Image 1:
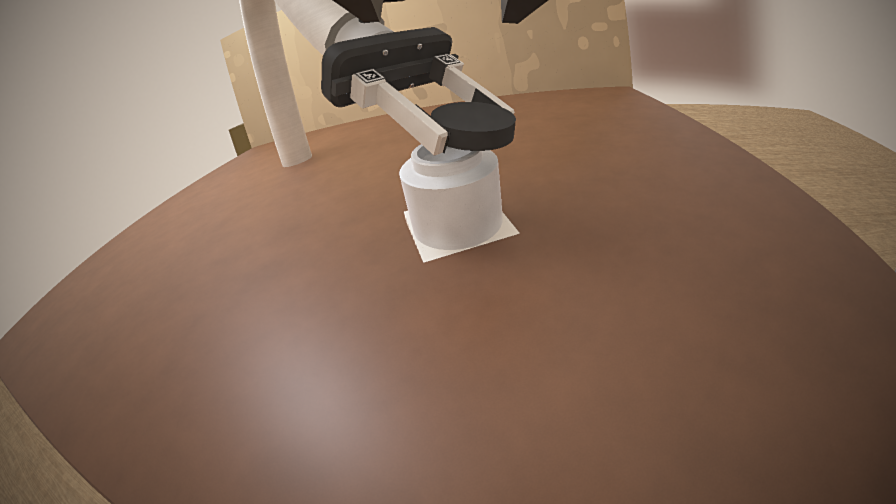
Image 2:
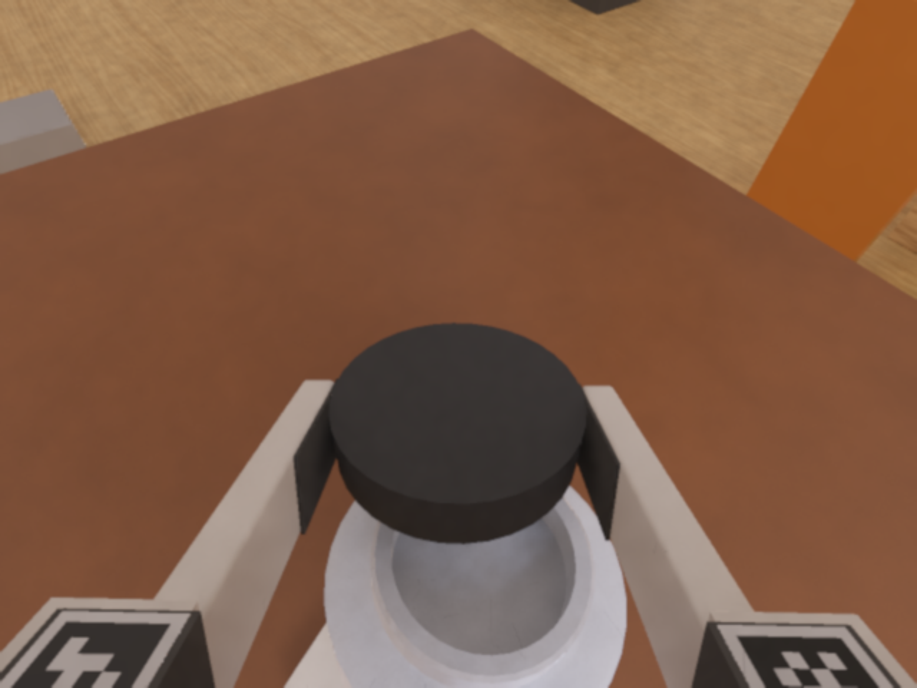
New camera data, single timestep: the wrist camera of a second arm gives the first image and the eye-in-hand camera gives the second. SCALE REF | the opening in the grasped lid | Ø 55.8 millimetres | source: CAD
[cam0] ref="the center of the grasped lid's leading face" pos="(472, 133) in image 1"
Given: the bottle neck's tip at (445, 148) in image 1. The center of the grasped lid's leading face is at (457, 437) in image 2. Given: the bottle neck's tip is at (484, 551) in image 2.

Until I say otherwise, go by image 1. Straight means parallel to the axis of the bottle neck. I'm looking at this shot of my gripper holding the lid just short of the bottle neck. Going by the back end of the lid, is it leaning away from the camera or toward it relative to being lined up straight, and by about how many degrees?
Toward the camera, 3°
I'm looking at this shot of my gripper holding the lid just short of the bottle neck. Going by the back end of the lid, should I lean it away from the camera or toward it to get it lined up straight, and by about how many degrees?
Away from the camera, 3°
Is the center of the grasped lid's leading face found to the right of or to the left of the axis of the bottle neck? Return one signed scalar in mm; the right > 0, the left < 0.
21.0
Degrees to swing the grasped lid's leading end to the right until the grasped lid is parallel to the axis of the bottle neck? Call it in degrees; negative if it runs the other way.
9
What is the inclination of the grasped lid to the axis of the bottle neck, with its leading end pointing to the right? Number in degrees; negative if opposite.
-9
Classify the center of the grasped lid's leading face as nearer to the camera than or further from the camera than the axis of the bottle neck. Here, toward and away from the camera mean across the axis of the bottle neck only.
nearer
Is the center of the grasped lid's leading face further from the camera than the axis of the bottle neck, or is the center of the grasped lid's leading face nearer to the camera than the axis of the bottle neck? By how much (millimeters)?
nearer, 11.3 mm
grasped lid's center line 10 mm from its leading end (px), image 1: (473, 120)
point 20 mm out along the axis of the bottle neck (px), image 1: (441, 124)
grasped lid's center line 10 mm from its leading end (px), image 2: (457, 408)
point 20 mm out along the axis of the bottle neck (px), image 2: (496, 512)
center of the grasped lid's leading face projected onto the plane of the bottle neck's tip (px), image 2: (452, 466)
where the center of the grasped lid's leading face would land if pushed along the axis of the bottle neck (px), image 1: (474, 150)
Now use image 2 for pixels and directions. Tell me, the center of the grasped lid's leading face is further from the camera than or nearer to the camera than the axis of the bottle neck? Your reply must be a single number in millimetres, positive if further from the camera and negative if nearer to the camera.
20.3
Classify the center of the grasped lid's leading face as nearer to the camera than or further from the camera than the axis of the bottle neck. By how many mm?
further, 20.3 mm
